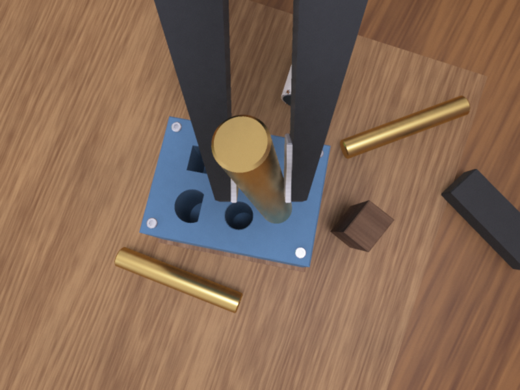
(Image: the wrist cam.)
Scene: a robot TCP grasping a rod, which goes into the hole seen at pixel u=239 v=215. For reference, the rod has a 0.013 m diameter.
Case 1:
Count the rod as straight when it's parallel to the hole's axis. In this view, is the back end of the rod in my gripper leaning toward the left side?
Yes
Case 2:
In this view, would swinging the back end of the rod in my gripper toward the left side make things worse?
Yes
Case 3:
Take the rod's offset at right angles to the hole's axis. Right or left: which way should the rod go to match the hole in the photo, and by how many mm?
Left, 17.5 mm
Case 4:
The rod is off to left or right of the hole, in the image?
Right
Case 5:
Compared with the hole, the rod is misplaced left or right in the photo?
Right
